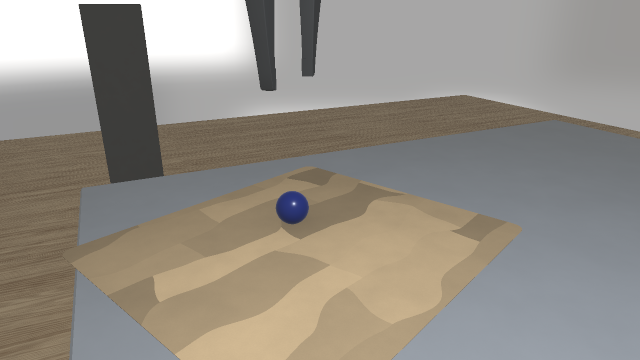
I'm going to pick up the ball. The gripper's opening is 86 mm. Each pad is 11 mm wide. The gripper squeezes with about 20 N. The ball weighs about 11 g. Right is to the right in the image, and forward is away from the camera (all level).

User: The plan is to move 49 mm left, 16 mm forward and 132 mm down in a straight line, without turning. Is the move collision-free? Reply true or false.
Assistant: true
